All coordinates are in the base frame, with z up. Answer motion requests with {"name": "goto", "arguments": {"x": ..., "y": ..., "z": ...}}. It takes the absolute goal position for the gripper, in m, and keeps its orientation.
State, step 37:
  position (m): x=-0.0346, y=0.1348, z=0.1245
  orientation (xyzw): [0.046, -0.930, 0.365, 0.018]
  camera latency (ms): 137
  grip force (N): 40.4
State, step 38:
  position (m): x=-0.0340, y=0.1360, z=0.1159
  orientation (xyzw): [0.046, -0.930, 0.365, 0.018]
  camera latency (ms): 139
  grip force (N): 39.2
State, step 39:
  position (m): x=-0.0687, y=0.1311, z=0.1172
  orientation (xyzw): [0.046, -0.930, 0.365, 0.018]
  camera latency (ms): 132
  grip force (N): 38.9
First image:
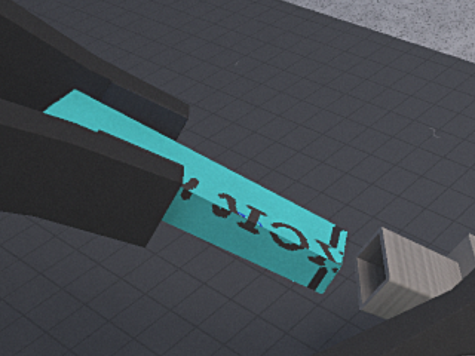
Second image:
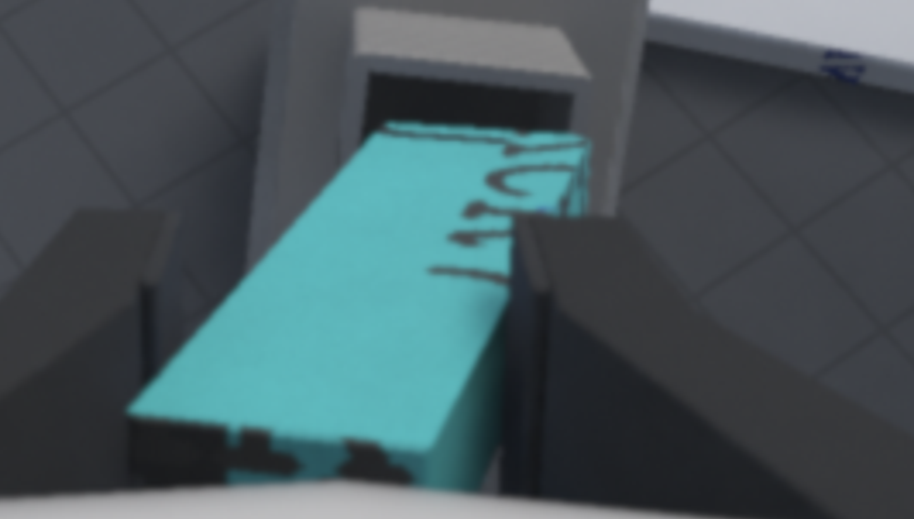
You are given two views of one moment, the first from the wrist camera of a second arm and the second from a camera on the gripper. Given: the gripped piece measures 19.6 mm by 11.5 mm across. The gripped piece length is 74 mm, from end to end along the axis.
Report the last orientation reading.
[0.046, -0.930, 0.365, 0.018]

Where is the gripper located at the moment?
x=-0.0687, y=0.1311, z=0.1172

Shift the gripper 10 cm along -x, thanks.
{"name": "goto", "arguments": {"x": -0.1687, "y": 0.1311, "z": 0.1172}}

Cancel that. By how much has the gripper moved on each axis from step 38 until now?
x=-0.0347, y=-0.0049, z=0.0013
